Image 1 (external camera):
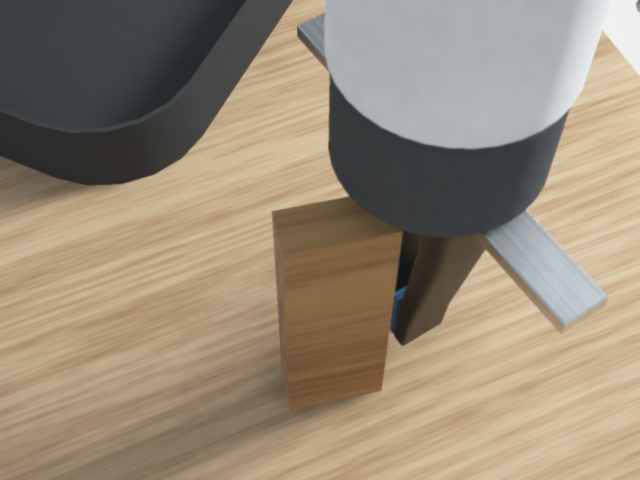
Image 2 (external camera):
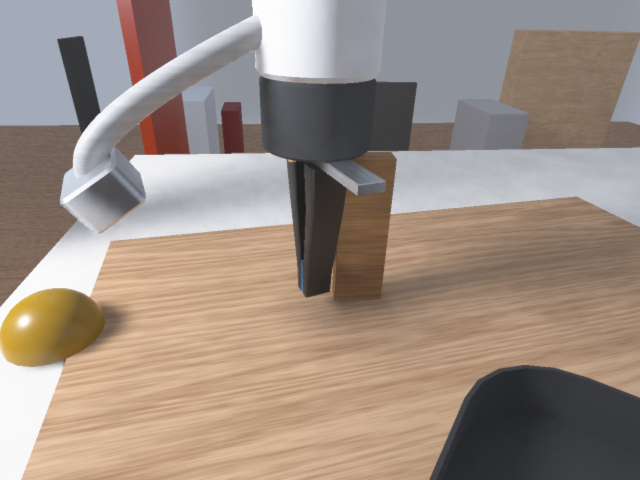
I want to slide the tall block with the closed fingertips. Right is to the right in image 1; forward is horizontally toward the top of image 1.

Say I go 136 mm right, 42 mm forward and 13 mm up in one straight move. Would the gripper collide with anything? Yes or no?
No
